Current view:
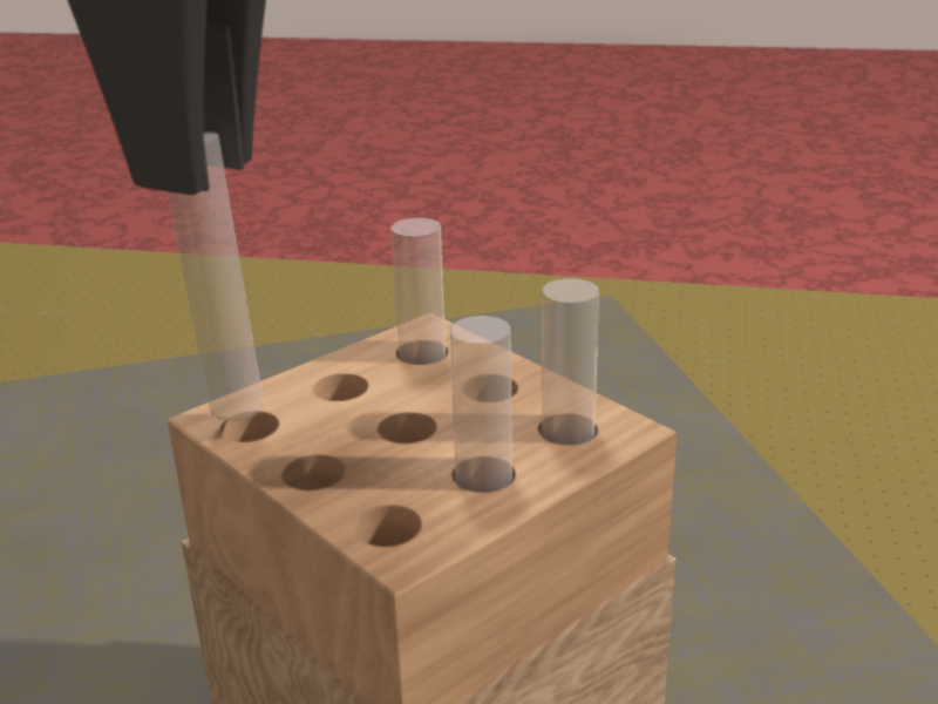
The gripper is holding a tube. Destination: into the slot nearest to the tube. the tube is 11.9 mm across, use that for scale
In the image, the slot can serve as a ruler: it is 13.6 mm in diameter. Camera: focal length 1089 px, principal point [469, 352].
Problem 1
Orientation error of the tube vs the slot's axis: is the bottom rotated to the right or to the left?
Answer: Right
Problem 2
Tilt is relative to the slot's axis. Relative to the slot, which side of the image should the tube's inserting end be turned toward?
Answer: Left
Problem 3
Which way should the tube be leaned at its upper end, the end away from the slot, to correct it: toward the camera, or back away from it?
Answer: Toward the camera
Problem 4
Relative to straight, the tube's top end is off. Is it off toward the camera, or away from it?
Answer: away
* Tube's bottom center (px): [237, 409]
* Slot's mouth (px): [249, 426]
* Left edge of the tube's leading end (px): [213, 413]
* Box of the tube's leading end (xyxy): [213, 397, 261, 421]
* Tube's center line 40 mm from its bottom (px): [206, 242]
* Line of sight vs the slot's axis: 59°
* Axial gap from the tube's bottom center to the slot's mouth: 5.1 mm
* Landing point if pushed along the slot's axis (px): [240, 428]
